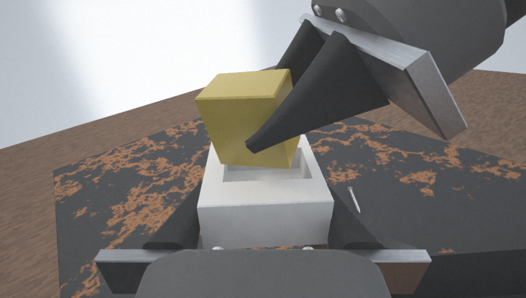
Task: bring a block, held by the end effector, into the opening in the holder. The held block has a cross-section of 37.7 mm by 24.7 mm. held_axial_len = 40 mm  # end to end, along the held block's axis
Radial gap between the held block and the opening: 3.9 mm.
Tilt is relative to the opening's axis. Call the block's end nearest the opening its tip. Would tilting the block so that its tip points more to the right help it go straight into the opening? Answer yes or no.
no

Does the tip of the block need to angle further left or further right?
Further left

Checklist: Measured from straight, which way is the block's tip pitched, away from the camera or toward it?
The tip is pitched 9.6° away from the camera.

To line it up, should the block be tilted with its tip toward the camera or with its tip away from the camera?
Tilt it 9.6° with its tip toward the camera.

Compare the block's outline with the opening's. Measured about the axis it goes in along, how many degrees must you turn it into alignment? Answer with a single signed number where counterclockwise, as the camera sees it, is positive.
+22.7 degrees

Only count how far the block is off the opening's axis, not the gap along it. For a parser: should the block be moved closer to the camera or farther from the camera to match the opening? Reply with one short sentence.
It should be moved farther from the camera.

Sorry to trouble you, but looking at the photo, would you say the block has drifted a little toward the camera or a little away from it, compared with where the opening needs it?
toward

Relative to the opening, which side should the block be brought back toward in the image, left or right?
Right

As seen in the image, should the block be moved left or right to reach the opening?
Right

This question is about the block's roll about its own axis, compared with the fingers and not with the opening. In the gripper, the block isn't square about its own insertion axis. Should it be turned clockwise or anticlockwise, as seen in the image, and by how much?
anticlockwise, 23.6°

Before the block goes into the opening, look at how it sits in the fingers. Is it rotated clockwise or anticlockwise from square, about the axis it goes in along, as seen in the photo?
It's rotated clockwise from square.

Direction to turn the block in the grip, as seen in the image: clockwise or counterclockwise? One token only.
counterclockwise
